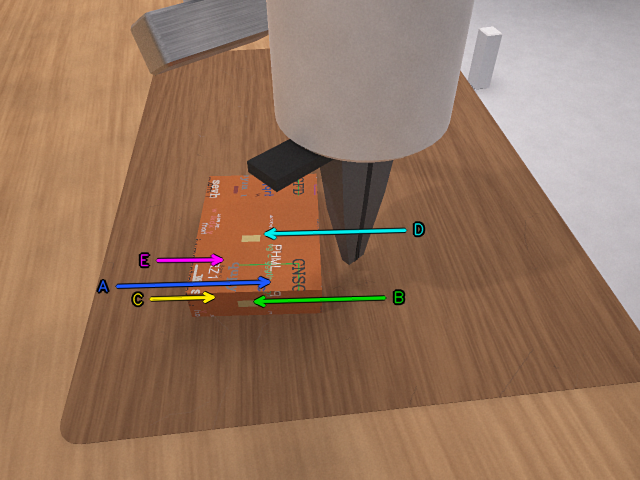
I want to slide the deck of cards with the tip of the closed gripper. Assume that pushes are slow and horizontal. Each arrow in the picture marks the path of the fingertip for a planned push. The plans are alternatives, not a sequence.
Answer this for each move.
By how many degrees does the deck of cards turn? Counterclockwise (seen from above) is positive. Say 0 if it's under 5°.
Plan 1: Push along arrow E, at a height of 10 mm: 12
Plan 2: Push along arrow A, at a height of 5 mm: 37
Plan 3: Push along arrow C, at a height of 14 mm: 14
